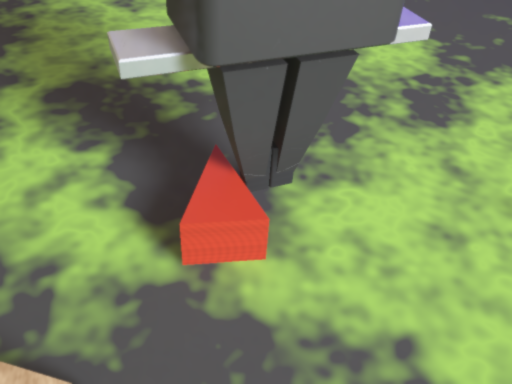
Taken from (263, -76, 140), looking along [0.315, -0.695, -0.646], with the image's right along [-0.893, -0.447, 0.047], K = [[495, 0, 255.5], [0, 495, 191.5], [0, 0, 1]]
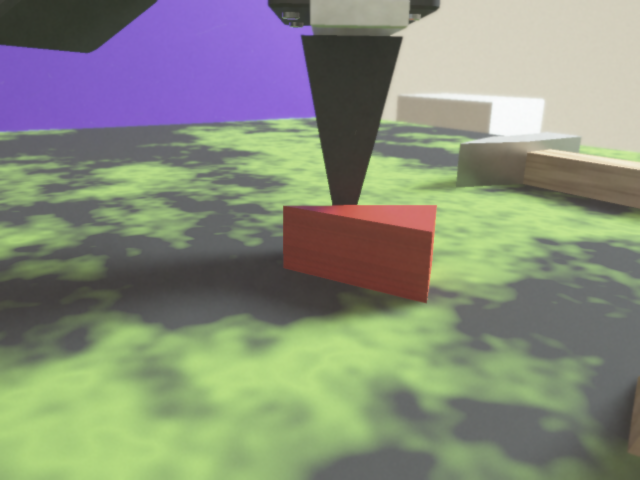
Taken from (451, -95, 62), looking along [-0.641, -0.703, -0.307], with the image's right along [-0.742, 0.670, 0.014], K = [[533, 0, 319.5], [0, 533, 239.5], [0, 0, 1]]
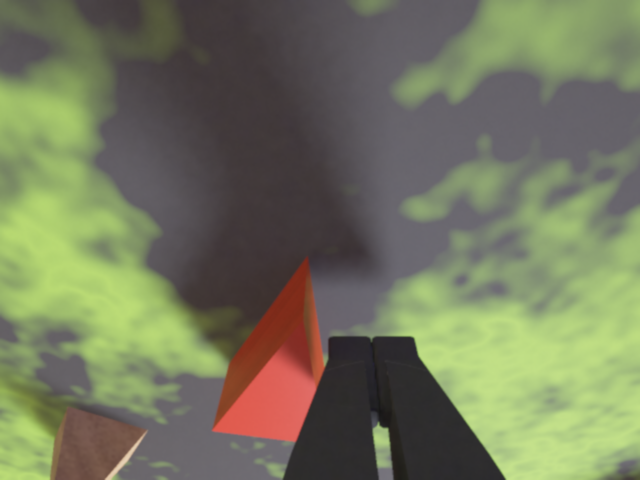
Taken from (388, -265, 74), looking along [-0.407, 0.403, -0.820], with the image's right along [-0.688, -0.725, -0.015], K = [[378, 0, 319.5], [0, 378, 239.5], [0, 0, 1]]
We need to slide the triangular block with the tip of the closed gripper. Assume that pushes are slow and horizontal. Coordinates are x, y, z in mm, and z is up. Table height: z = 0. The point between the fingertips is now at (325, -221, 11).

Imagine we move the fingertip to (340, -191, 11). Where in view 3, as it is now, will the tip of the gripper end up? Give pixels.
(247, 367)

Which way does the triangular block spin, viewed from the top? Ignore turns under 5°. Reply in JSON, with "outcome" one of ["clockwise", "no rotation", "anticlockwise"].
{"outcome": "anticlockwise"}

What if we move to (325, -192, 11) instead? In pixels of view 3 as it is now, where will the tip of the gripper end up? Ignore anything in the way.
(289, 391)

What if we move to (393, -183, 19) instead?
(10, 292)
